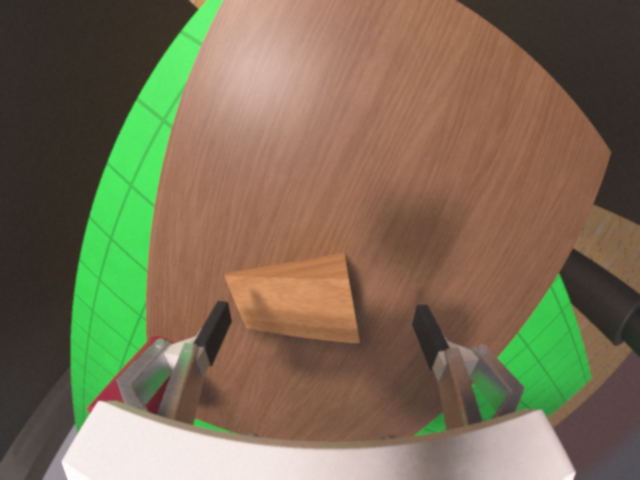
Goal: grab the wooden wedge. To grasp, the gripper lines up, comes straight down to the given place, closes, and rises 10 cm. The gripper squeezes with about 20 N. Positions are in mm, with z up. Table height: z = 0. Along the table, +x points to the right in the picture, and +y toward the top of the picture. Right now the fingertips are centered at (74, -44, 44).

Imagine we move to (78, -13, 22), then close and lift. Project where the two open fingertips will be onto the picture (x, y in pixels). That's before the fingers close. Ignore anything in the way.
(241, 244) and (418, 247)

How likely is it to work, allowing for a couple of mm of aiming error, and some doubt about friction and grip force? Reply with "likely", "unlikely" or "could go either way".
unlikely
